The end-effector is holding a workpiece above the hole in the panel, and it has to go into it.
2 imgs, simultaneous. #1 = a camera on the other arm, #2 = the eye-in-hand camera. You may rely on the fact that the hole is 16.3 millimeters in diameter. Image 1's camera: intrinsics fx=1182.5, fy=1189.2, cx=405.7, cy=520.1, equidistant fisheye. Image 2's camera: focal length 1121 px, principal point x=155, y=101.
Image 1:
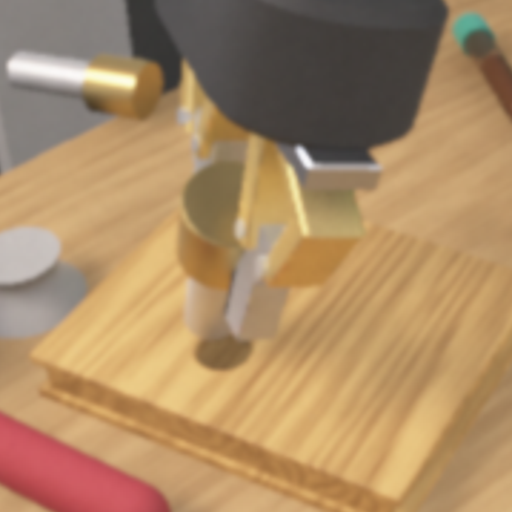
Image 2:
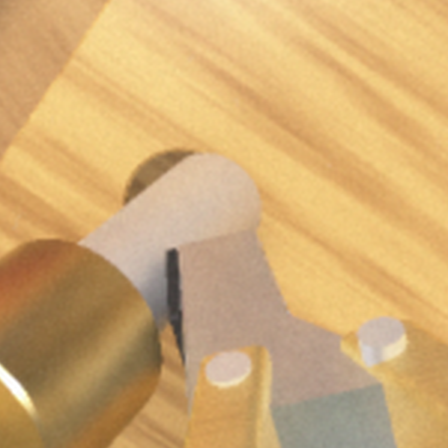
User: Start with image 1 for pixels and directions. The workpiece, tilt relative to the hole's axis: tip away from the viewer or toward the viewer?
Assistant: away

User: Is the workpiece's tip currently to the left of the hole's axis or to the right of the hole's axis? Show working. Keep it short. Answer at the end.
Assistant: Tip at x=210, y=318, hole at x=223, y=350
Gap along the axis ≈ 6.9 mm
Pushed straight in, it lands at x=212, y=336
Its miss has a component of 9.6 px to the left
Scale that way ≈ 3.48 px/mm
Offset = 9.6 / 3.48 = 2.8 mm
So: left

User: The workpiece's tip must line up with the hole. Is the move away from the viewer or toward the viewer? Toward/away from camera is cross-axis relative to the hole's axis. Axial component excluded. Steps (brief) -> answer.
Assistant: Image 1: tip at x=210, y=318, hole at x=223, y=350
Image 2: tip at x=218, y=196, hole at x=179, y=203
Let g be the gap along the axis, d the offset away from image 1's camera, and s the offset to the right in image 1
s ≈ -2.8 mm
In image 1 it looks 9.3 mm out along the axis: 0.74 g + 0.67 d = 9.3
In image 2 it looks 5.7 mm across the axis (right is positive): 0.99 d + 0.15 s = 5.7
Solving: g = 7.0 mm, d = 6.2 mm
So: toward
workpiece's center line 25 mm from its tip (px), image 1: x=217, y=279
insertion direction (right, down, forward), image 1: [-0.02, 0.63, 0.78]
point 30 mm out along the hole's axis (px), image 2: x=173, y=266
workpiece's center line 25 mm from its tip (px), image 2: x=140, y=268
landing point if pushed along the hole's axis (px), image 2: x=218, y=185

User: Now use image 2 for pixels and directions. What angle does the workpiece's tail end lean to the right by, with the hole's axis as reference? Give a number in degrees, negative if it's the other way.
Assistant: -24

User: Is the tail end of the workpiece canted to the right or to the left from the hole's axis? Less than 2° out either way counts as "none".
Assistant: left
